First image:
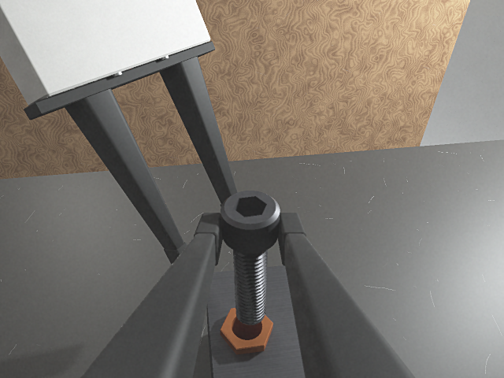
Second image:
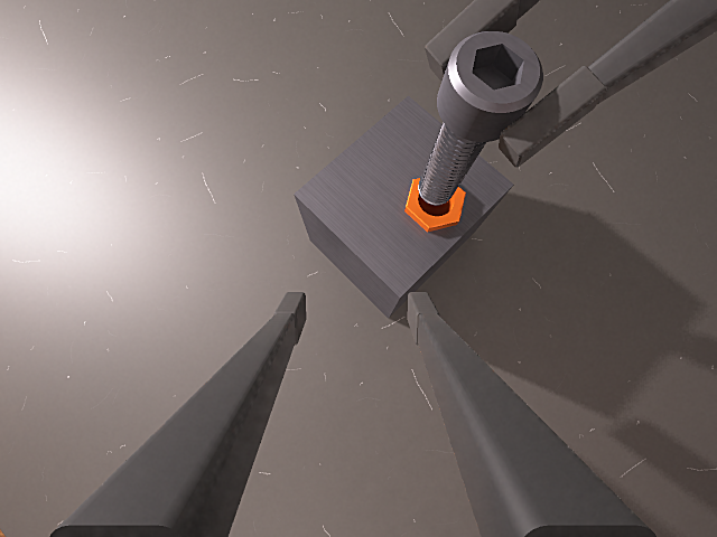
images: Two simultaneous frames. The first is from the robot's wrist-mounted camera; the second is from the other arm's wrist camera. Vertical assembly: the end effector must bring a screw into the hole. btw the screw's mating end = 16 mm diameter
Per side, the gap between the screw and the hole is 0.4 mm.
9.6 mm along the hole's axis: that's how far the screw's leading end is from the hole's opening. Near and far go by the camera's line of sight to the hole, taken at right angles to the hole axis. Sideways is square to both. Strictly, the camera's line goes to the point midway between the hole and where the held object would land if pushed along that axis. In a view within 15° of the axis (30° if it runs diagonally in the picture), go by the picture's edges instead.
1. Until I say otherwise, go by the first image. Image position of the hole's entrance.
(246, 326)

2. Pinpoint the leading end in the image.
(250, 313)

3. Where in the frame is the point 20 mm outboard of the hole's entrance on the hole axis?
(248, 303)

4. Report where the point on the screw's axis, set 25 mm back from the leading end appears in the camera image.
(250, 282)

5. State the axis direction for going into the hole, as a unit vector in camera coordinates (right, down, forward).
[-0.04, 0.79, 0.61]

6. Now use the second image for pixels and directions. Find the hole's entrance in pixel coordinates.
(436, 199)

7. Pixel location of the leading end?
(435, 189)

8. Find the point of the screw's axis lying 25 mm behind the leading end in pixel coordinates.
(450, 160)

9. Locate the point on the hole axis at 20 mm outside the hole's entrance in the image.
(445, 178)

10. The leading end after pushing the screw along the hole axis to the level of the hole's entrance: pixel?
(431, 198)

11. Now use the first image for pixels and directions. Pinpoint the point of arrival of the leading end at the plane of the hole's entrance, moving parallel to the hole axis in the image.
(249, 323)

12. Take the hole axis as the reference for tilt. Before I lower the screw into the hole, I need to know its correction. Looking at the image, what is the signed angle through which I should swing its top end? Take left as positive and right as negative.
-2.3°

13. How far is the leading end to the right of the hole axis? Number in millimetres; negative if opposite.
+2

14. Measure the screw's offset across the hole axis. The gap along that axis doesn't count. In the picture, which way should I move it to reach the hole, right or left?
left

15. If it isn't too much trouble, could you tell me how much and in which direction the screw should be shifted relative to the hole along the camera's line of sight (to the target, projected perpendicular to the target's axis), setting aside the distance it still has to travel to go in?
2 mm toward the camera
